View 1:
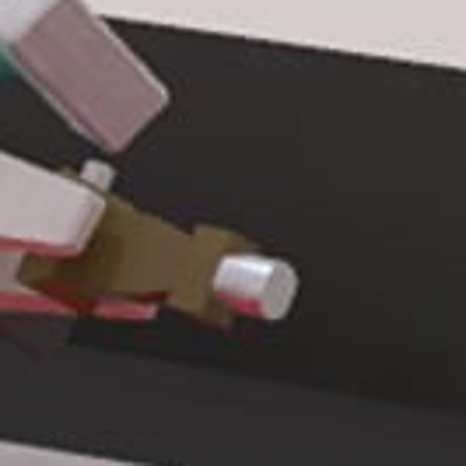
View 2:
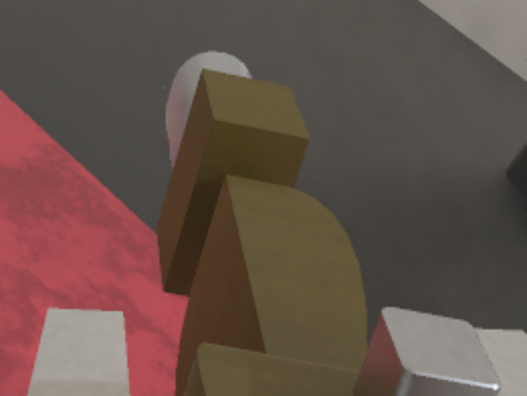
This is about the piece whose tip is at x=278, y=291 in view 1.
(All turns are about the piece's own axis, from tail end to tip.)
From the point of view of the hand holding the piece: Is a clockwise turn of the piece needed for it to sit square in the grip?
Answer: no
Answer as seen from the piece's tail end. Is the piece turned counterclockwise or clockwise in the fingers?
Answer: clockwise
